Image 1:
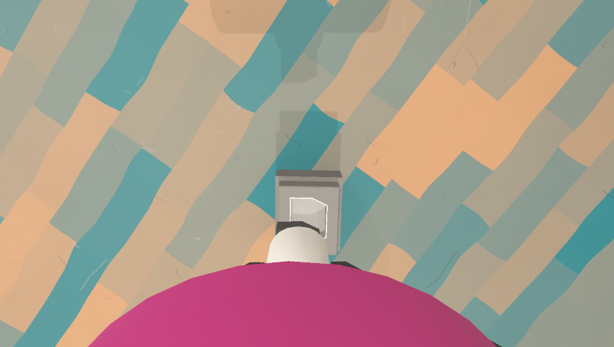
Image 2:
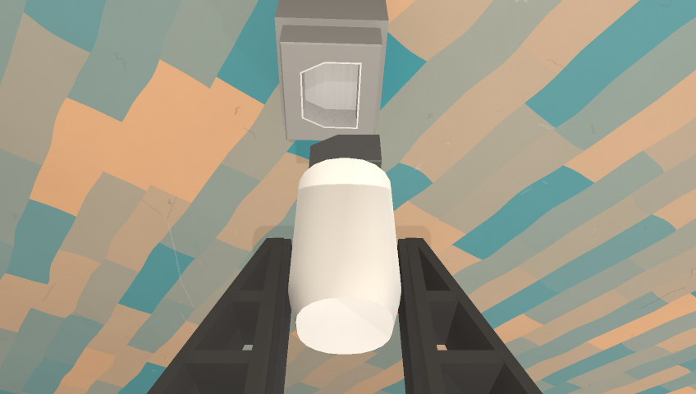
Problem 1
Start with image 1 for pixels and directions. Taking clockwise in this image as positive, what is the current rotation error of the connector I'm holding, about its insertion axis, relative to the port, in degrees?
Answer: -2°
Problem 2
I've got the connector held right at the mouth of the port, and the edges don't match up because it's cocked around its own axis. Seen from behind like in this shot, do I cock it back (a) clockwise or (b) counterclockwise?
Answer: a
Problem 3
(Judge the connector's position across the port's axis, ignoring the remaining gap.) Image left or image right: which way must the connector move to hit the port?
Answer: Image right
